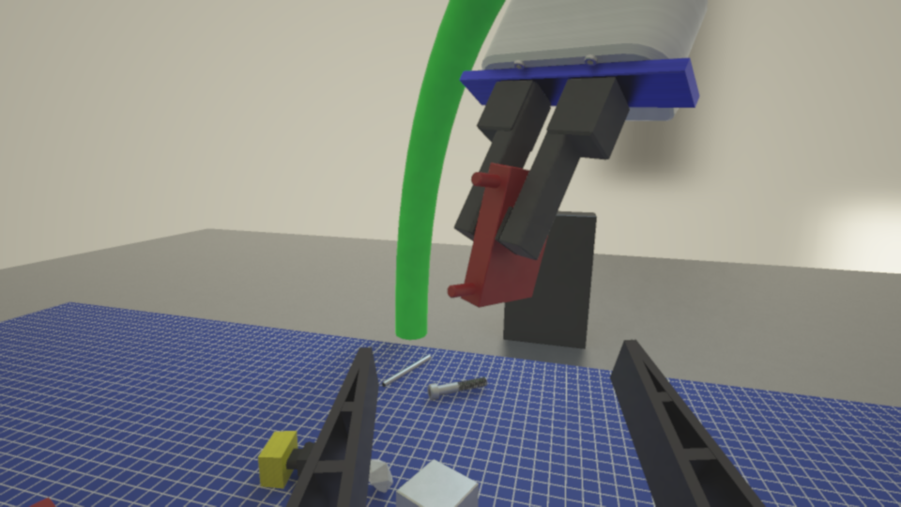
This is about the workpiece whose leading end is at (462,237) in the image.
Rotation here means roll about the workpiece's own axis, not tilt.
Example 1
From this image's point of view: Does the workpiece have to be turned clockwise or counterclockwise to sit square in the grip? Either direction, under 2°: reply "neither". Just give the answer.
counterclockwise
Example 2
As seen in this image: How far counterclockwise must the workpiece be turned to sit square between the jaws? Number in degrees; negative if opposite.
4
